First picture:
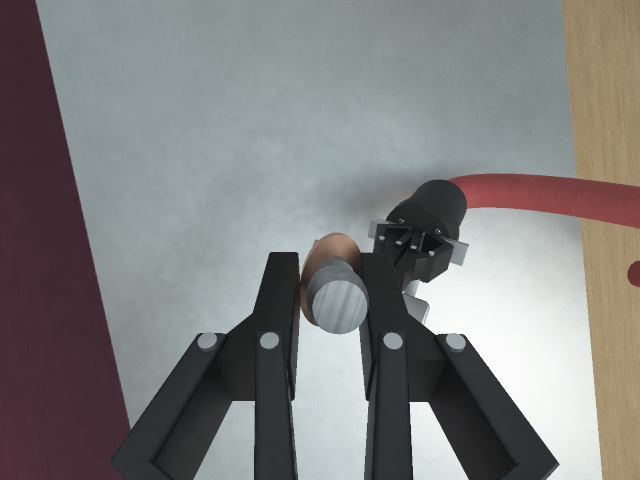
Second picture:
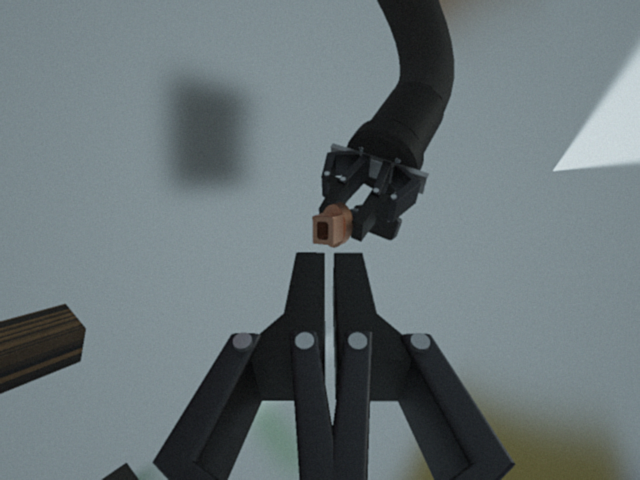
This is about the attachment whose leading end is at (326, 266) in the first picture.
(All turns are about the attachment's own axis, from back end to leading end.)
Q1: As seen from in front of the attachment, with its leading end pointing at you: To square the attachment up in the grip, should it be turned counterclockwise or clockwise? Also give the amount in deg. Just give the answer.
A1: Clockwise, 17°

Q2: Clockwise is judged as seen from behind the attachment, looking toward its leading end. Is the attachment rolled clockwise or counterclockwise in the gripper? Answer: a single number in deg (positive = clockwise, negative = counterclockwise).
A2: 17
